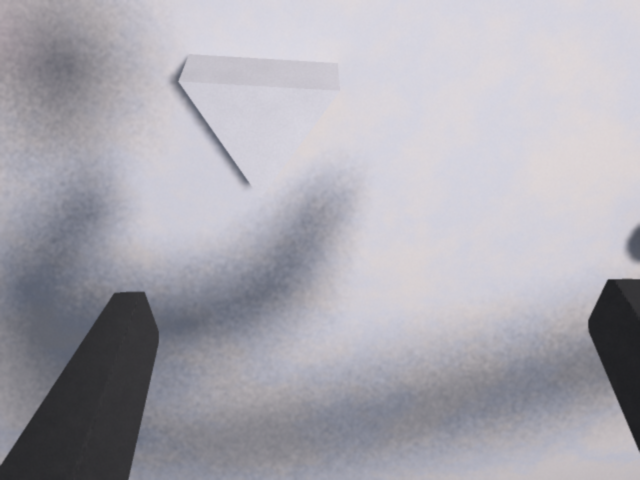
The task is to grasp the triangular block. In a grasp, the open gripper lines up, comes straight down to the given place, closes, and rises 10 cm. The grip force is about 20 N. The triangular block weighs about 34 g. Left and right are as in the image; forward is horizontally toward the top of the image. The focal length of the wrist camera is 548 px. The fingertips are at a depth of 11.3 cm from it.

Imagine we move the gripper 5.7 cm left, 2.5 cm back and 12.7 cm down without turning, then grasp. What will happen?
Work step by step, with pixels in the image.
Open fingertips: [90, 113] and [315, 107]
Their height above the table: 1.0 cm
Way in: a finger hits the triangular block at [325, 109].
Answer: A finger hits the triangular block on the way in.

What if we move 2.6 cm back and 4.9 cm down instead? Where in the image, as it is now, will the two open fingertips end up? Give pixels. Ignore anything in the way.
[204, 244] and [505, 236]

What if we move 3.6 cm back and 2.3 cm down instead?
[195, 332] and [522, 324]
